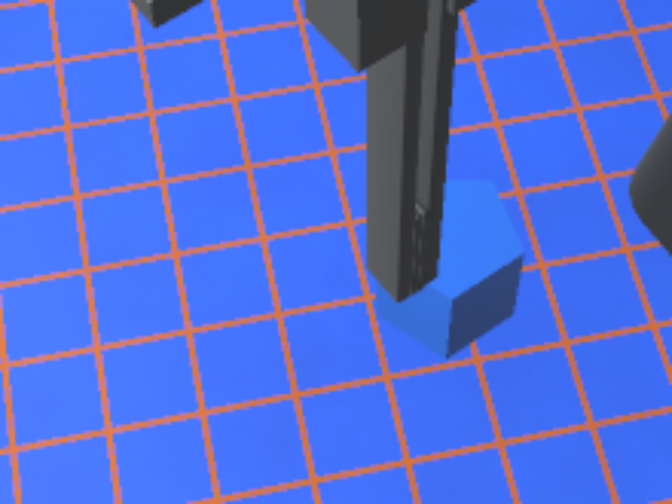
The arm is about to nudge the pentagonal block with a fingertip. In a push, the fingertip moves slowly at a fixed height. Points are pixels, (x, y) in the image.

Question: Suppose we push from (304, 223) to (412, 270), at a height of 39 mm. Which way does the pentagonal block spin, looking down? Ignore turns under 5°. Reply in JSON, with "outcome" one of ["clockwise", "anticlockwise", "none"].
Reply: {"outcome": "anticlockwise"}
